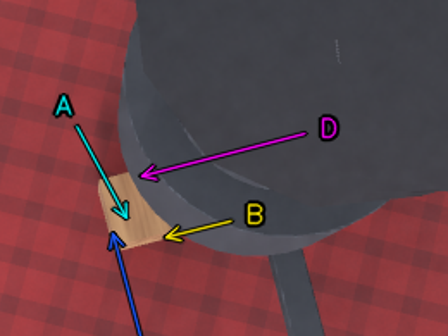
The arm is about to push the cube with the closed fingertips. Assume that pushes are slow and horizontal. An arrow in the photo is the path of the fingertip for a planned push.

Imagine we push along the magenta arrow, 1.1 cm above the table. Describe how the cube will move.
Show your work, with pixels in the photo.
The push goes from (305, 133) to (141, 176).
In the photo, it goes mostly left.
The center of mass is at (138, 208).
The push's line passes above the center of mass.
Pushing left, above the center of mass, turns it counterclockwise.
Answer: It slides, and turns counterclockwise by about 35° (seen from above).
